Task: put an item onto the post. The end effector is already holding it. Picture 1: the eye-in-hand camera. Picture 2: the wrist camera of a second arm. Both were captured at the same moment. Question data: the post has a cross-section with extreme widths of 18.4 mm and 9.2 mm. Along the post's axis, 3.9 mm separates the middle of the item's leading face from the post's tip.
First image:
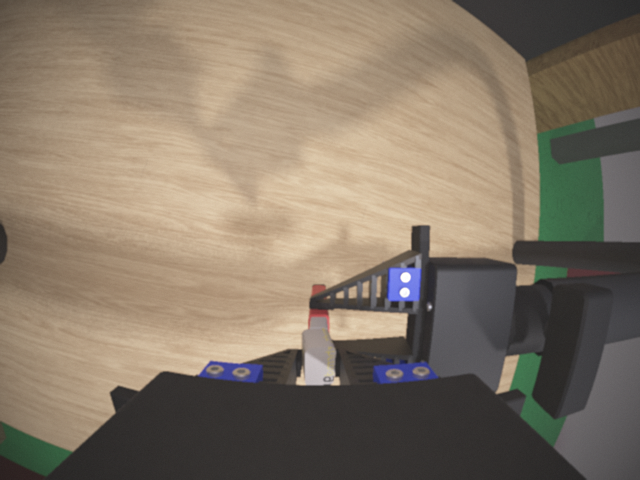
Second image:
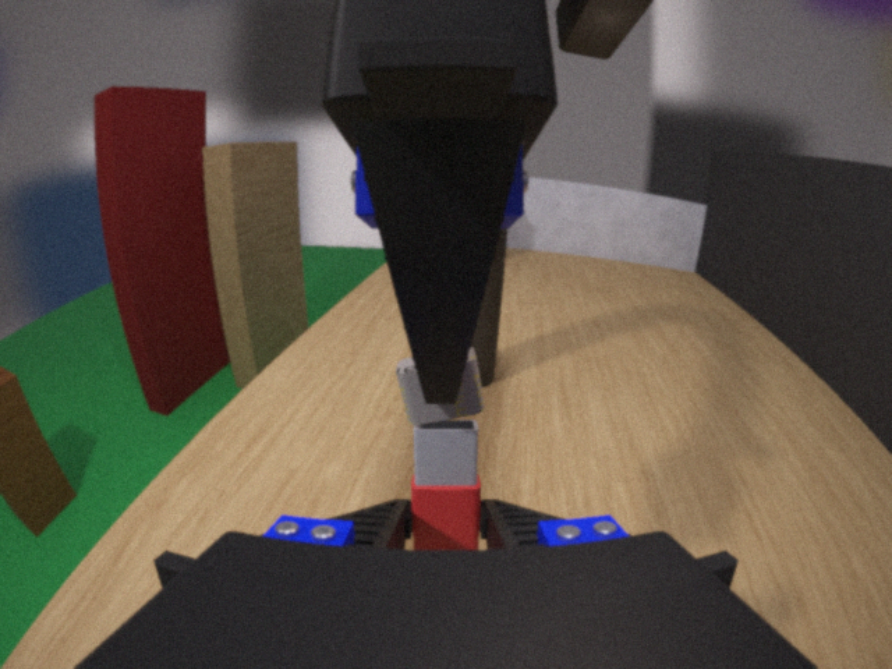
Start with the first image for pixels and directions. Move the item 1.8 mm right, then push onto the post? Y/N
No. Swing the item's rear end 9.1° left and 10.8° toward the camera, pivoting on its leading end. Then make that move, and push it straight on.
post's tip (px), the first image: (318, 344)
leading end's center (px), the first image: (314, 347)
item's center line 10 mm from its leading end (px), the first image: (318, 359)
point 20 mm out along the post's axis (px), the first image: (318, 362)
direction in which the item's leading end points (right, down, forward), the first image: [-0.16, -0.22, 0.96]
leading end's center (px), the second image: (446, 410)
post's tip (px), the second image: (445, 424)
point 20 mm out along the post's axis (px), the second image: (445, 357)
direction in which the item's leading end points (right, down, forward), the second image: [0.19, 0.95, 0.26]
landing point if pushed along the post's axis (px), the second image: (446, 422)
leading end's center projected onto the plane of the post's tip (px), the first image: (315, 344)

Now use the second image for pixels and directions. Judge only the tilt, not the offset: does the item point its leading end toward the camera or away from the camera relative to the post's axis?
away

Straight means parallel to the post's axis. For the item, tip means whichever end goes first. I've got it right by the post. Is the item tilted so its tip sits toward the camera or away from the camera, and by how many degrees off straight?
Tip away from the camera, 9.2°
